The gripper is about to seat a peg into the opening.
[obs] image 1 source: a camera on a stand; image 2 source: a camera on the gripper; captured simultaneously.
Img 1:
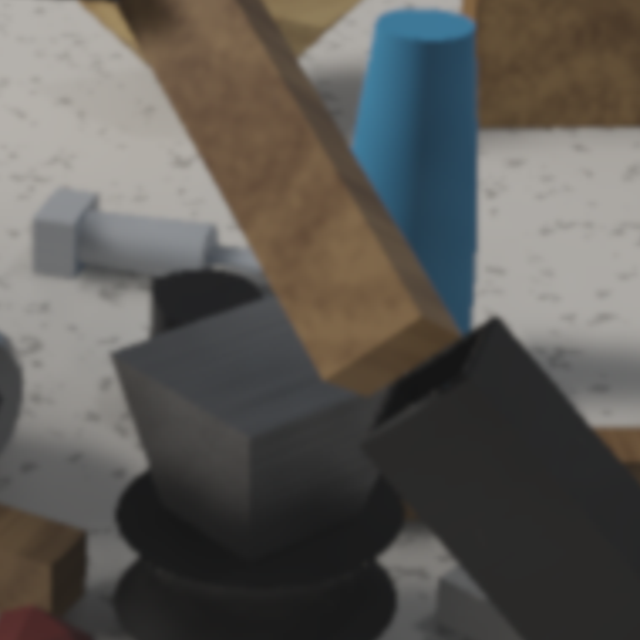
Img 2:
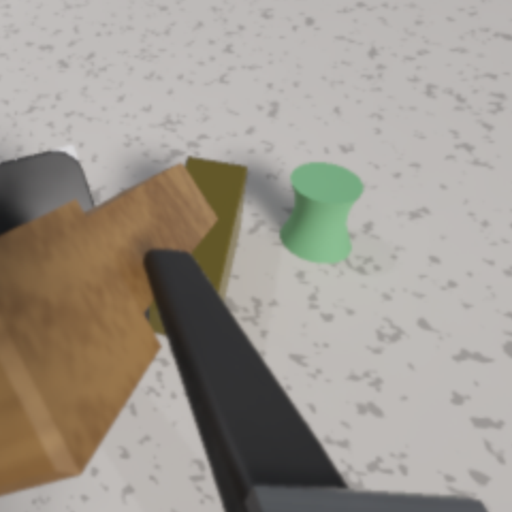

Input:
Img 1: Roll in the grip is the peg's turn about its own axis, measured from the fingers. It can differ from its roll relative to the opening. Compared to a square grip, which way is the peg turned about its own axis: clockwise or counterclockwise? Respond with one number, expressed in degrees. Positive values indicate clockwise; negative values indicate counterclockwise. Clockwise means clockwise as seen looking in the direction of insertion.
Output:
-32
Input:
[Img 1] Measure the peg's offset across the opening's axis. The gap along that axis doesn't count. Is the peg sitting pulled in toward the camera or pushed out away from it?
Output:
Pulled in toward the camera, 20 mm.
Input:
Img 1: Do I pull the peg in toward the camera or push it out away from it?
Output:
Push it out away from the camera, 20 mm.
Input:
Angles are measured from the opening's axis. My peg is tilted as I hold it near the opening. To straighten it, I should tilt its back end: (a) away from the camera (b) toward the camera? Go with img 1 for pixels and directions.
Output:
b
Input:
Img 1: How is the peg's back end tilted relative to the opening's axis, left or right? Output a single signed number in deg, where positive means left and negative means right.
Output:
-10
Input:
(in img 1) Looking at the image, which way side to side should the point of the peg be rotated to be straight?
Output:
Right
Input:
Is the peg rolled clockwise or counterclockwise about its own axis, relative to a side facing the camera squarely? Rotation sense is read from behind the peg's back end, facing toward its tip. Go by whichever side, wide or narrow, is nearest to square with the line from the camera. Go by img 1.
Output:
clockwise
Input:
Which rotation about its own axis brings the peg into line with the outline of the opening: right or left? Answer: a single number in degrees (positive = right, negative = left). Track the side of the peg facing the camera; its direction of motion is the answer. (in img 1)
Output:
-14
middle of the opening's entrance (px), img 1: (426, 377)
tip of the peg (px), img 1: (393, 357)
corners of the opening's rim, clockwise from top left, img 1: (396, 380), (482, 325), (459, 375), (370, 430)
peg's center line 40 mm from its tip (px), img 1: (213, 45)
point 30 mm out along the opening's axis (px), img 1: (246, 164)
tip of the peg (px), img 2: (169, 203)
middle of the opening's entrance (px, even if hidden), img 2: (75, 267)
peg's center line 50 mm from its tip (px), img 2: (90, 267)
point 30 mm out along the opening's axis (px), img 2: (118, 275)
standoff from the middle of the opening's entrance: 8 mm
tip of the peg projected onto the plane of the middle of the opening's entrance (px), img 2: (155, 205)
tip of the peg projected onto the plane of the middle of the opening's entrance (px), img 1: (447, 421)
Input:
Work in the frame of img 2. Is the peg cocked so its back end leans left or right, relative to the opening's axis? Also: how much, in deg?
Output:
left, 30°
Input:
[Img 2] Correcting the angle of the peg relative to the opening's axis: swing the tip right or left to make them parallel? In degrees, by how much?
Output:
left, 30°
